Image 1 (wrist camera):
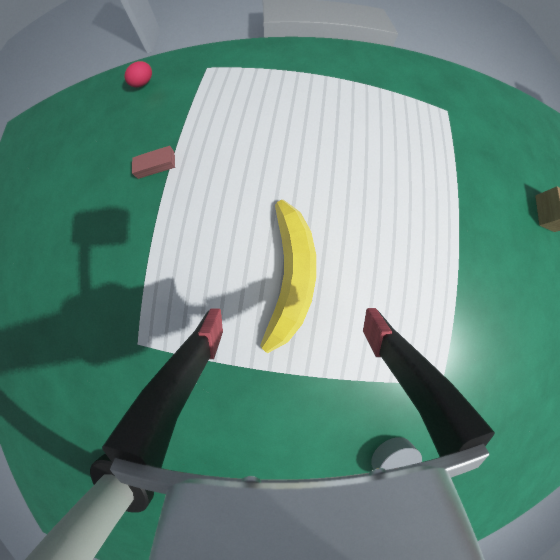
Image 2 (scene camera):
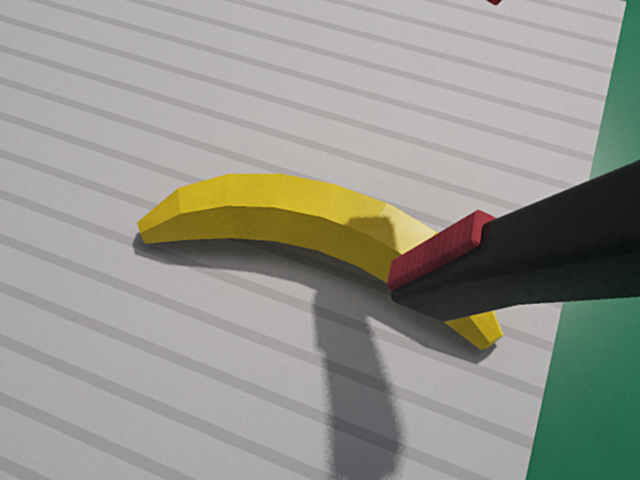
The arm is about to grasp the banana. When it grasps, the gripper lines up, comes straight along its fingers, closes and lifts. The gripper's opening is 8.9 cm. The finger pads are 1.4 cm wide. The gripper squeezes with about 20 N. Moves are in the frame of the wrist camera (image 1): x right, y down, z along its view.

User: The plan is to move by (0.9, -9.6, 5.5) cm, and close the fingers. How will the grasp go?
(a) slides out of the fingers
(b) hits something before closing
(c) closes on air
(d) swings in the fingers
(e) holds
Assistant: c

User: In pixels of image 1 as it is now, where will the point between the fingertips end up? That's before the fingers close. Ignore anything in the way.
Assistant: (300, 195)

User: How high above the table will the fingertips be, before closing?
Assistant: 4.9 cm
